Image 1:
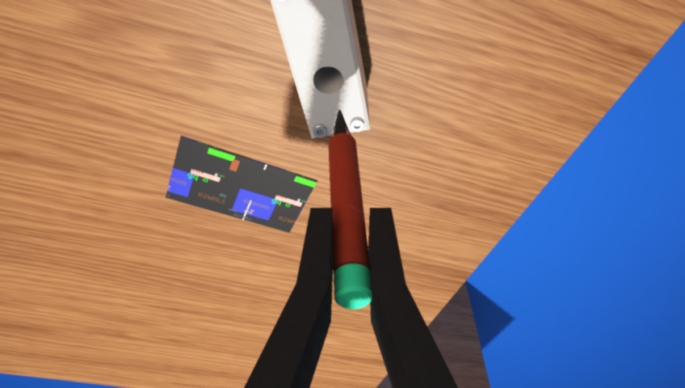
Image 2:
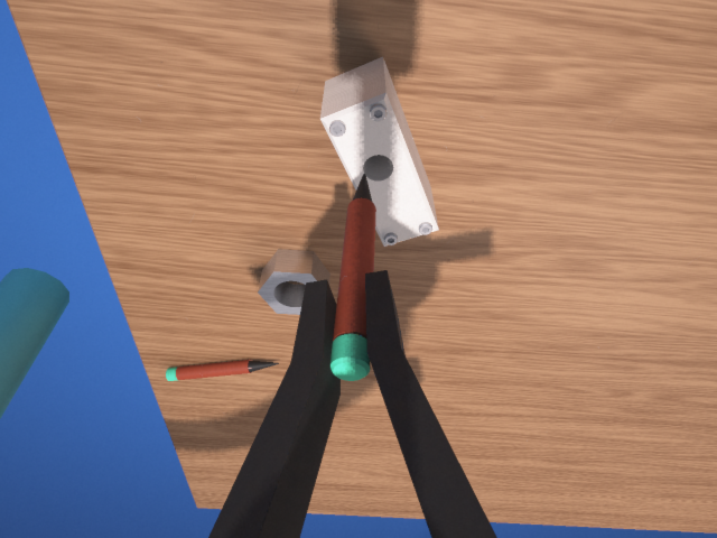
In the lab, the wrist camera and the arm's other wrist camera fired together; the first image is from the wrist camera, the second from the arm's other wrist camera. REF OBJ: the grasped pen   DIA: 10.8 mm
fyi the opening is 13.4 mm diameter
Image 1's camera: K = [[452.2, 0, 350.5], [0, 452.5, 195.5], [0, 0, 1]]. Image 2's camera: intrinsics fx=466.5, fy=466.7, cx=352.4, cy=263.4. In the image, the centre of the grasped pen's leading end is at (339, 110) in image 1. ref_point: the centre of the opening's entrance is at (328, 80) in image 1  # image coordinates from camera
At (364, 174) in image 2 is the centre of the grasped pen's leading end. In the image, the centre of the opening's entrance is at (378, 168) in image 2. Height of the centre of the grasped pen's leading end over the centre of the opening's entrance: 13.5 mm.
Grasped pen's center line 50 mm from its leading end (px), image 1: (345, 191)
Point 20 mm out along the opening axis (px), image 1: (327, 105)
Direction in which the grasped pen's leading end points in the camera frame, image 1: [-0.06, -0.69, 0.72]
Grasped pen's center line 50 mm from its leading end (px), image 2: (358, 258)
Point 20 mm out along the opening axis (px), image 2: (379, 194)
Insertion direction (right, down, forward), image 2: [0.01, -0.69, 0.72]
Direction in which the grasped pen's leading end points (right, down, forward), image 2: [0.06, -0.70, 0.72]
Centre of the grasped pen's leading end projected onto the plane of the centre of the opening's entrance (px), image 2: (364, 157)
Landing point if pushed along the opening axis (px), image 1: (339, 93)
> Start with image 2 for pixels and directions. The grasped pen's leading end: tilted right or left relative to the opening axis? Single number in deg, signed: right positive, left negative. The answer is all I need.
3
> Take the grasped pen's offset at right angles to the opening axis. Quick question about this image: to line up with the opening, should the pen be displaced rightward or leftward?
It should be displaced rightward.
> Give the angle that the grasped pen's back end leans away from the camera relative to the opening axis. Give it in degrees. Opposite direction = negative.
0
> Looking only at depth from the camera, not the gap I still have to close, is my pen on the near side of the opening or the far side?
It's on the near side.
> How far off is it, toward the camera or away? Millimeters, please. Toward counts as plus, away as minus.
+5.7 mm
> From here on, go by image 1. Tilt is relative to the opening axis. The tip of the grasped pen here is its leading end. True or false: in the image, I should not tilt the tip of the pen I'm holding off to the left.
True
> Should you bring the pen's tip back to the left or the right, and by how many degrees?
The right, 3°
